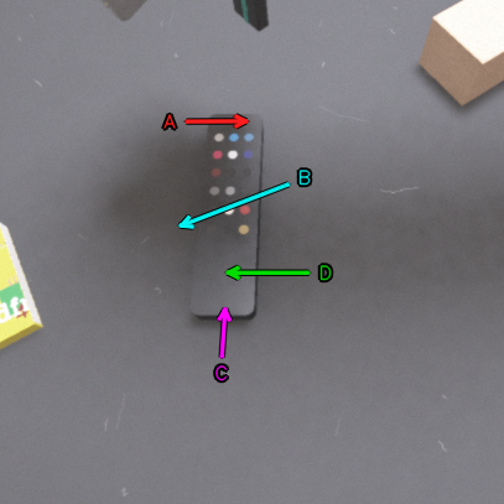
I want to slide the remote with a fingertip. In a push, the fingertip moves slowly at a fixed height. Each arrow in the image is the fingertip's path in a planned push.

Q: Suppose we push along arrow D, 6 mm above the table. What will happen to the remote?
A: It slides, and turns clockwise by about 20° (seen from above).
